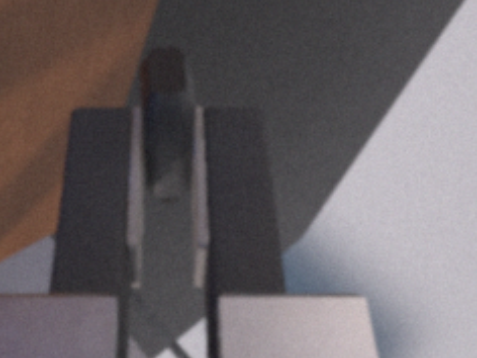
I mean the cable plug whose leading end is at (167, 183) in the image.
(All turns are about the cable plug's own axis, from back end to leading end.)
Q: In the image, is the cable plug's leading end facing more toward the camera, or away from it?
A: Away
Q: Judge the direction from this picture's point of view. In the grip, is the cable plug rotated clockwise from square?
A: No
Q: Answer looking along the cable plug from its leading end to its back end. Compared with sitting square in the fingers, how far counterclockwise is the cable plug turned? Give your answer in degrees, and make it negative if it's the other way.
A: -5
